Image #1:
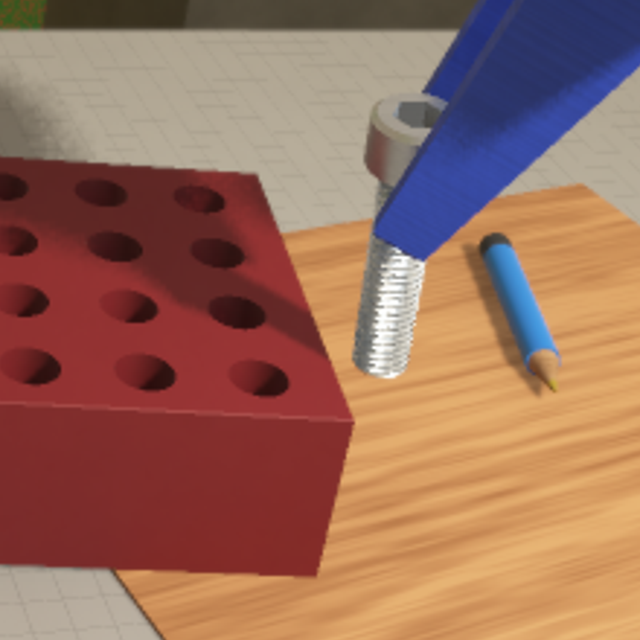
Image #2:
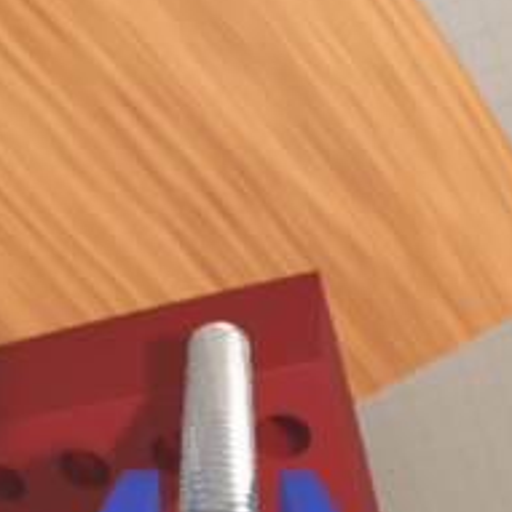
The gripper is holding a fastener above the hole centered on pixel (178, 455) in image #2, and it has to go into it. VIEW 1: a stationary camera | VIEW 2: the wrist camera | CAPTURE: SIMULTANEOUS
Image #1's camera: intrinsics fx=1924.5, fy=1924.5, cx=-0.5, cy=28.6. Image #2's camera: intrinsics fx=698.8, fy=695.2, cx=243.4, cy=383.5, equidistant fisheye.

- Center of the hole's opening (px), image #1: (237, 312)
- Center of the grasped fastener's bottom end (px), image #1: (379, 361)
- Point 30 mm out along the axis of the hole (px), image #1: (255, 223)
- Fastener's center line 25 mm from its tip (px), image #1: (390, 290)
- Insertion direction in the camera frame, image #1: [-0.12, 0.90, 0.43]
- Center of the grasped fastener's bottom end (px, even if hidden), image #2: (218, 346)
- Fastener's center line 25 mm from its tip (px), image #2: (218, 411)
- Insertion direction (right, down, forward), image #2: [0.08, -0.59, 0.81]
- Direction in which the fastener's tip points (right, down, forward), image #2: [-0.03, -0.65, 0.76]
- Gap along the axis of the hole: 2.7 mm
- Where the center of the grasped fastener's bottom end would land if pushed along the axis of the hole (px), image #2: (219, 340)
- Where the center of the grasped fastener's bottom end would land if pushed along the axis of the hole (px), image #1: (377, 369)

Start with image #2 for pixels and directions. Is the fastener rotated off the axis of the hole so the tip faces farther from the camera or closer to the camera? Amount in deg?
2.8° closer

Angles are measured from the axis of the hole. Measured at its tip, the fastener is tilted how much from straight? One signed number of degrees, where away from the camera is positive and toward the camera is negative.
-2.8°

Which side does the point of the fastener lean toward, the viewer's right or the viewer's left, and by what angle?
The viewer's left, 6.7°

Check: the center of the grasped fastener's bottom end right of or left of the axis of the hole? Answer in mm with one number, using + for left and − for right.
-4.6

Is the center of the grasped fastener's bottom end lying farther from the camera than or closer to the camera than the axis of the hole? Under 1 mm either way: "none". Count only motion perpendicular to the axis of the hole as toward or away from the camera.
Closer
